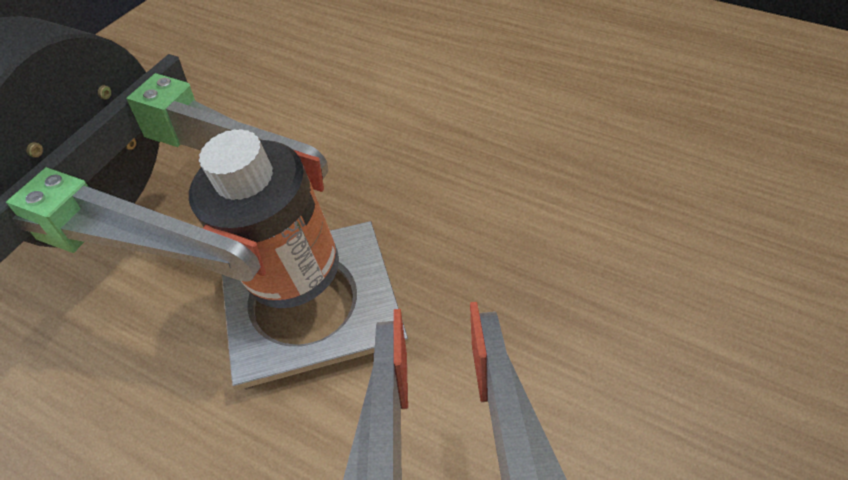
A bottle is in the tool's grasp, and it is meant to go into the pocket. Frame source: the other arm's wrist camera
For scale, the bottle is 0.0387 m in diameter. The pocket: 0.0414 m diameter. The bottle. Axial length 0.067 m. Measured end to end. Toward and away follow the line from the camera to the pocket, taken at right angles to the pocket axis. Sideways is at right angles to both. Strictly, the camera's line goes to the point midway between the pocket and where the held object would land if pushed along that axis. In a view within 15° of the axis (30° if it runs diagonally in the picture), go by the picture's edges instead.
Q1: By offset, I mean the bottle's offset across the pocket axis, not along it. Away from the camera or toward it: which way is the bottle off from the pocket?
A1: away
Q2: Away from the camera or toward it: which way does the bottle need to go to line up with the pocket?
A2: toward
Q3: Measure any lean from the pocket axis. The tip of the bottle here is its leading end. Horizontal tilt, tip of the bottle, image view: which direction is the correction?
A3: Left
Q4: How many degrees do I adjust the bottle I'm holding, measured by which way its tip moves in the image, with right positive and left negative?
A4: -6°
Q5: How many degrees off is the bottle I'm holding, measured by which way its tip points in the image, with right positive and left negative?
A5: 6°
